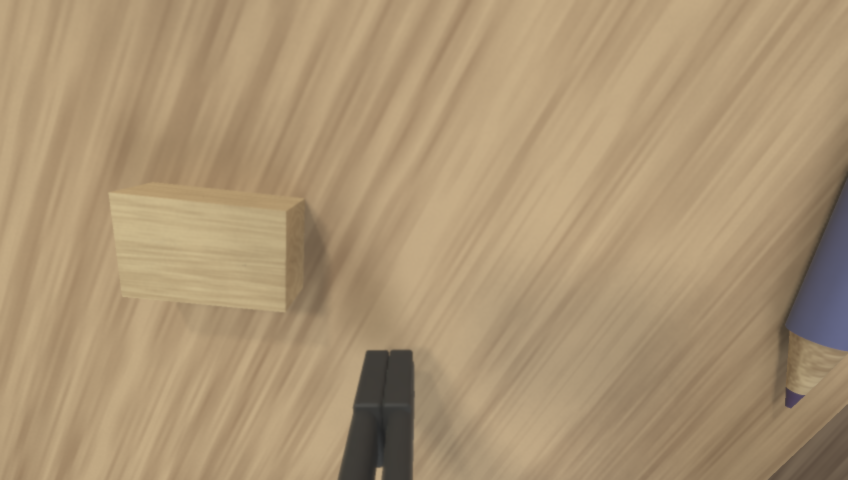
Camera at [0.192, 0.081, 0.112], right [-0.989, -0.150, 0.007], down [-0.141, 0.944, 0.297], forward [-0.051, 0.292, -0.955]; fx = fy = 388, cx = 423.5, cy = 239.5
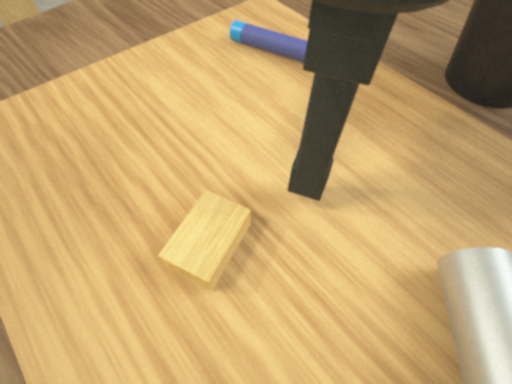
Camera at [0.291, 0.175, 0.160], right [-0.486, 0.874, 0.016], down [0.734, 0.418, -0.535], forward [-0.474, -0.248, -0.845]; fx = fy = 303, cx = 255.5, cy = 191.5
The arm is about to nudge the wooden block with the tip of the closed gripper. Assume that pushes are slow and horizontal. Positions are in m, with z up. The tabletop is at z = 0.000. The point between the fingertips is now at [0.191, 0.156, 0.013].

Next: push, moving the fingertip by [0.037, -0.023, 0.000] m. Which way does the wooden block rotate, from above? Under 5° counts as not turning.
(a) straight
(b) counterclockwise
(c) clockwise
a

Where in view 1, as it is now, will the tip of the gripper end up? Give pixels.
[271, 292]

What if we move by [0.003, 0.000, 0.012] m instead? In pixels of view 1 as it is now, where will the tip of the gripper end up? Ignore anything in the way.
[377, 403]

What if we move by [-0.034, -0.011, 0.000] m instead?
[508, 360]

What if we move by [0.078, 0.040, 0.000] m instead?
[133, 450]
